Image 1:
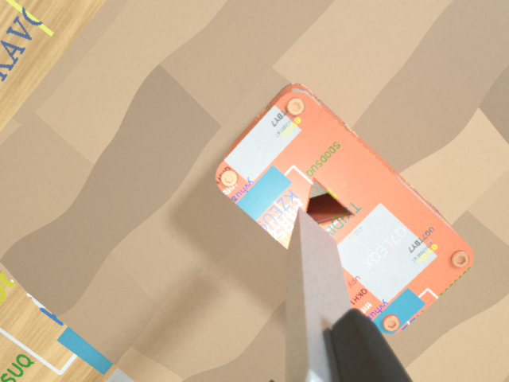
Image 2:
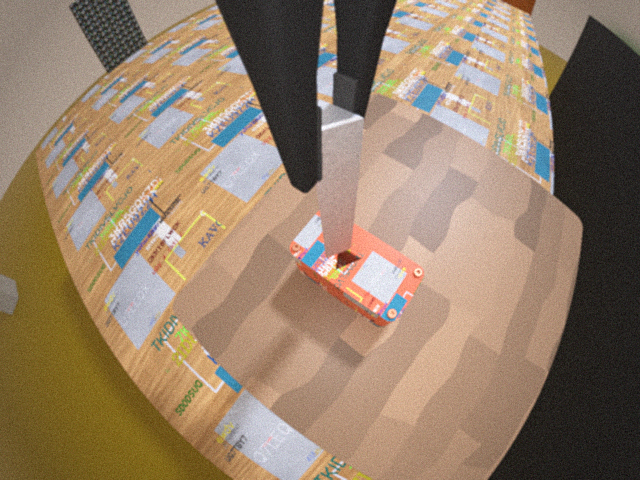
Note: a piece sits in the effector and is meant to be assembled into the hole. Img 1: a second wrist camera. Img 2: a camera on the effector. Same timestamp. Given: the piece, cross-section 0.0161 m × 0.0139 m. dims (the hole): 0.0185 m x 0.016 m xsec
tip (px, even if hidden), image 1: (306, 232)
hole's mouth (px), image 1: (322, 208)
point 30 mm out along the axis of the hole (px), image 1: (328, 234)
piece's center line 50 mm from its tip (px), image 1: (313, 299)
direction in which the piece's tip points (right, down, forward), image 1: [0.05, -0.24, 0.97]
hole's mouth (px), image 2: (344, 257)
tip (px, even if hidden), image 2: (335, 247)
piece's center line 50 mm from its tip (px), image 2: (334, 202)
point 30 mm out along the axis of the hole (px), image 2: (345, 239)
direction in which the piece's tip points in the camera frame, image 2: [0.07, 0.40, 0.92]
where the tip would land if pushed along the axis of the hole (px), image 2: (336, 260)
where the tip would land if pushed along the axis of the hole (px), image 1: (304, 212)
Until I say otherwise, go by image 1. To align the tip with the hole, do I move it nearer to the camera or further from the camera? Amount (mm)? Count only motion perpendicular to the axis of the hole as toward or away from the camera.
nearer, 0.4 mm
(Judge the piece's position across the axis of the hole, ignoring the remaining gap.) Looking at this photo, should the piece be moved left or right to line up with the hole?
It should be moved right.
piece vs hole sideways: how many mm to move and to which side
6.3 mm, right
